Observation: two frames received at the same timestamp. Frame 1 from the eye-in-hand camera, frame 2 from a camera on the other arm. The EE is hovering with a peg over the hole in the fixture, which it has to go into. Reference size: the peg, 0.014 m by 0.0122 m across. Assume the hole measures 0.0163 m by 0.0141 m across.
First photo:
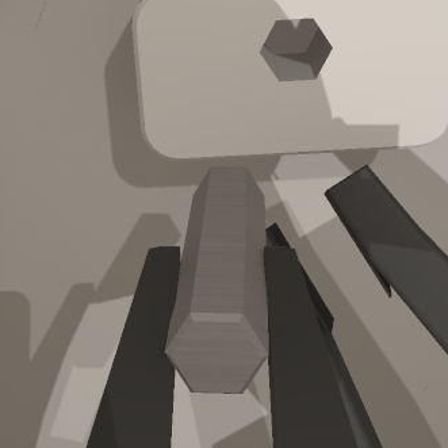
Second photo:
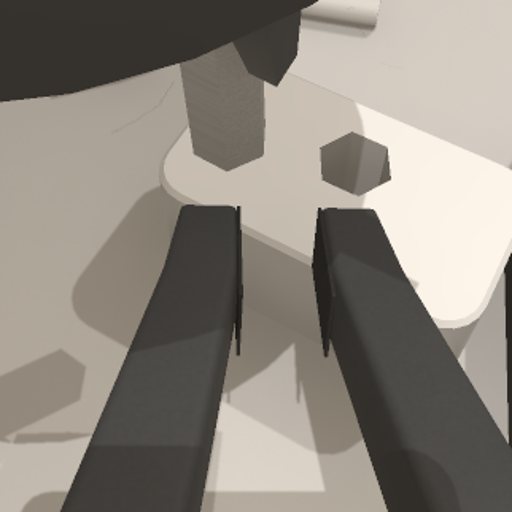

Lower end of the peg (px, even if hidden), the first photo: (228, 194)
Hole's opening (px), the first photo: (296, 50)
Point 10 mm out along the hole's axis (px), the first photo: (300, 62)
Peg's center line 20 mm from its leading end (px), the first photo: (224, 247)
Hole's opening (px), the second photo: (355, 163)
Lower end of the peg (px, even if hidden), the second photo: (230, 141)
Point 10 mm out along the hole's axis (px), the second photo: (360, 135)
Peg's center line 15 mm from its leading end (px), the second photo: (224, 86)
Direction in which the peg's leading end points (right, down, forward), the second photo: [0.04, 0.57, 0.82]
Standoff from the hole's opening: 23 mm
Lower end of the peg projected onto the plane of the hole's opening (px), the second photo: (232, 209)
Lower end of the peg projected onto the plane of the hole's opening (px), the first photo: (228, 147)
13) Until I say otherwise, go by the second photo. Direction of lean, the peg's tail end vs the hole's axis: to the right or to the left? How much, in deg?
2° left
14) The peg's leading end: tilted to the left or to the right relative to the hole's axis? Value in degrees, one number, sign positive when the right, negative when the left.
2
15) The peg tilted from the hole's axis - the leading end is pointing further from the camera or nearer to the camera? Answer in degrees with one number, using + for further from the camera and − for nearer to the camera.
-1
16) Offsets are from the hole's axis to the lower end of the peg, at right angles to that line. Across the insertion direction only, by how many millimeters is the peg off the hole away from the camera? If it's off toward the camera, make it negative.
-13 mm
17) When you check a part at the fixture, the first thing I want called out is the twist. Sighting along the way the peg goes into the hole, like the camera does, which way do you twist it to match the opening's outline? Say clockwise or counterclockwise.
counterclockwise
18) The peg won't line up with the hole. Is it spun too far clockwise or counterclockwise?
It's spun 4° too far clockwise.
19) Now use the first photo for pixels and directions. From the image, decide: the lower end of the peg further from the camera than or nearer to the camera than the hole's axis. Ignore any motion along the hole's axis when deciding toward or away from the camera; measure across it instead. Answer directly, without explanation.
Further
